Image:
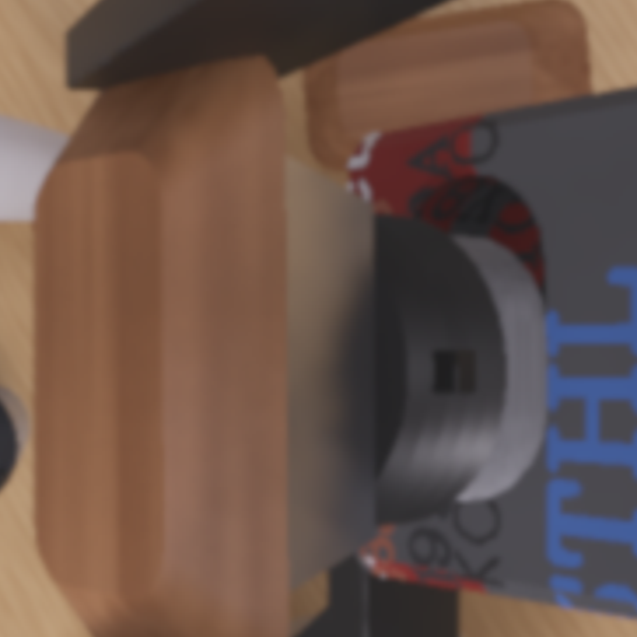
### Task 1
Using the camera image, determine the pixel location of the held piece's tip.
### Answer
(473, 368)
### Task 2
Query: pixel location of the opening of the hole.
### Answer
(462, 309)
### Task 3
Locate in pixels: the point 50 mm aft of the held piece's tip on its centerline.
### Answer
(116, 374)
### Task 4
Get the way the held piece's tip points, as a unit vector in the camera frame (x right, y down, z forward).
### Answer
[0.76, 0.00, 0.64]
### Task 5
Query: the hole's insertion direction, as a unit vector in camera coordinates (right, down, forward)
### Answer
[0.81, -0.01, 0.58]
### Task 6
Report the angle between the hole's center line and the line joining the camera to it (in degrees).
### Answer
43 degrees
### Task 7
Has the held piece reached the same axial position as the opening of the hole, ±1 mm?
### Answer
yes
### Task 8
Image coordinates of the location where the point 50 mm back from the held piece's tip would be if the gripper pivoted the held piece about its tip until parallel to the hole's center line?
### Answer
(91, 375)
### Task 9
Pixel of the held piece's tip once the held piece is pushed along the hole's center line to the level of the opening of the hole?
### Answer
(479, 368)
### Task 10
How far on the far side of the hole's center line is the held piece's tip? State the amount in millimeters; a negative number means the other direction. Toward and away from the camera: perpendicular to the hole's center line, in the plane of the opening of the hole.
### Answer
-2.6
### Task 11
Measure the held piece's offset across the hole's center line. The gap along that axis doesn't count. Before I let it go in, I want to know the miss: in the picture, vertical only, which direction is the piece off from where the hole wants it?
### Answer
Down
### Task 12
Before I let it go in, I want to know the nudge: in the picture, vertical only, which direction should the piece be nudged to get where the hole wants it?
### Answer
Up
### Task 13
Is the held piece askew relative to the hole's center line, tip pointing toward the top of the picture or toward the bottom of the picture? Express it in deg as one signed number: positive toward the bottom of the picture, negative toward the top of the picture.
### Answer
0
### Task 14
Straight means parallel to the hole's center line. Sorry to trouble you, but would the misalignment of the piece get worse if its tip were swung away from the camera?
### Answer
Yes
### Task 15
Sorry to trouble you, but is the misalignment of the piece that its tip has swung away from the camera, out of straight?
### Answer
Yes
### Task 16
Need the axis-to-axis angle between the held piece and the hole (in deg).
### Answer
5 degrees
